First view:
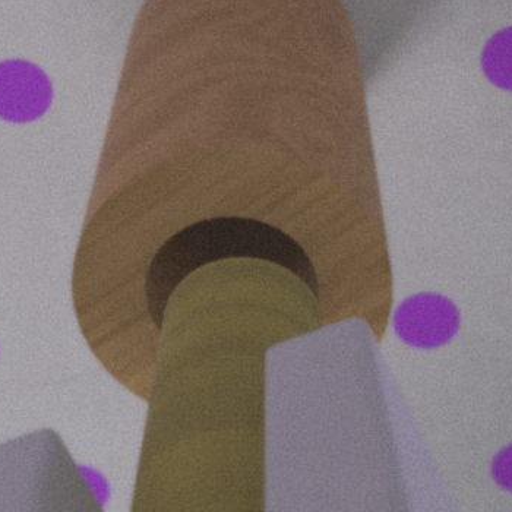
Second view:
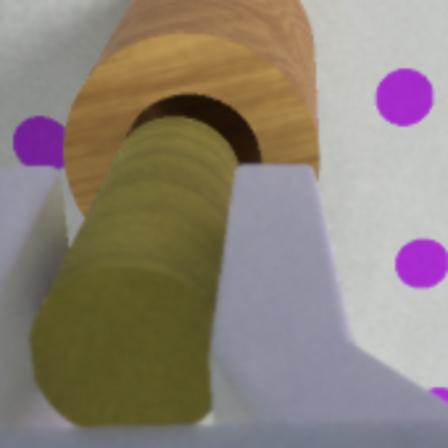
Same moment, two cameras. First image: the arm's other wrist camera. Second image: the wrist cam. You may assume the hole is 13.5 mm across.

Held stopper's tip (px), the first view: [242, 325]
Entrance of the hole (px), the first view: [231, 292]
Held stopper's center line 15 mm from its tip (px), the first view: [237, 468]
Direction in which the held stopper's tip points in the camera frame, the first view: [0.02, -0.34, 0.94]
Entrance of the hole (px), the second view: [192, 161]
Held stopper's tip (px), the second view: [177, 177]
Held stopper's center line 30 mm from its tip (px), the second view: [140, 318]
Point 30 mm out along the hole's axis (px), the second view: [161, 291]
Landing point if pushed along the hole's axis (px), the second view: [182, 161]
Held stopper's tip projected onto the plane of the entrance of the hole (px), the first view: [244, 288]
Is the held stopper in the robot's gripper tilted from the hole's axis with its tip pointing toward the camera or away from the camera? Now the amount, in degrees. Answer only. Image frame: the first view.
0.0 deg
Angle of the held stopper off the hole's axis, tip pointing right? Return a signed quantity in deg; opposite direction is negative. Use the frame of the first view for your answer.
0.0
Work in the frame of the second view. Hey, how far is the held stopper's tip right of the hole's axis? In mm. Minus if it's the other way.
-1.0
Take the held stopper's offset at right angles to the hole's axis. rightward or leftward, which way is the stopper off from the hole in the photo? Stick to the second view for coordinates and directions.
leftward
